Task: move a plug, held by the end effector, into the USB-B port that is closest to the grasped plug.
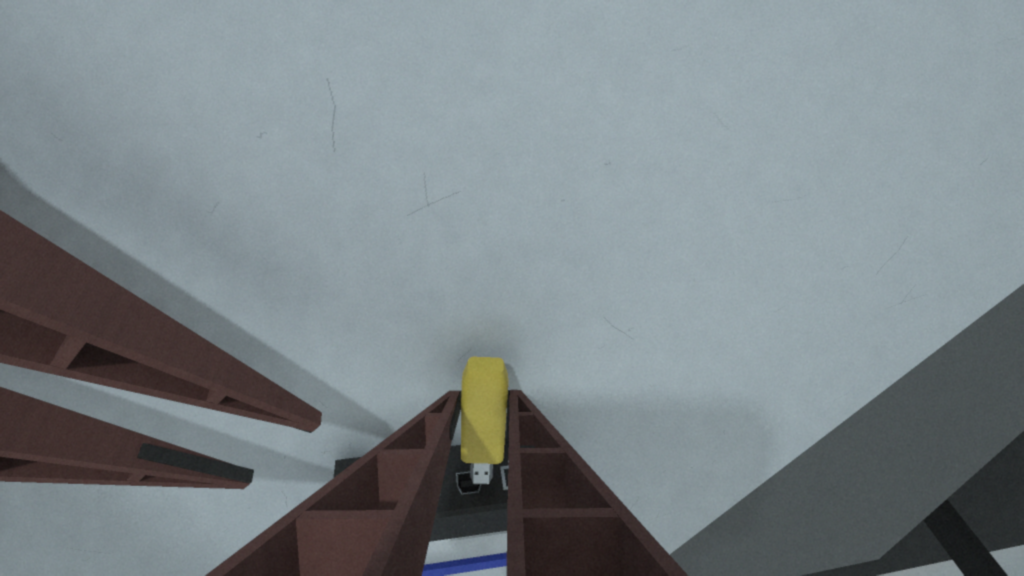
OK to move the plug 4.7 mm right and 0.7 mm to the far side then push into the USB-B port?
No. That move goes the wrong way. Swing the plug's tail end 3 deg left and 13 deg to the near side, pivoting on its leading end. Roll it 9 deg counterclockwise, as seen from its tail end. Shift the plug 4.7 mm left and 0.7 mm to the far side. Then slide it straight in.
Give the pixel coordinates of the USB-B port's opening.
(469, 482)
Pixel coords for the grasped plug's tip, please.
(481, 475)
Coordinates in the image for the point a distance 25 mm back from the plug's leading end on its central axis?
(483, 426)
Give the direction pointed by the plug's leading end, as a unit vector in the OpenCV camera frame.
[-0.05, 0.86, 0.50]
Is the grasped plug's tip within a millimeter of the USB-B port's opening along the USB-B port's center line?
no
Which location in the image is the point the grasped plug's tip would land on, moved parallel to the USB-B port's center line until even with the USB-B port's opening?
(481, 483)
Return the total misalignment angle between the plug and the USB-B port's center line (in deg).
13
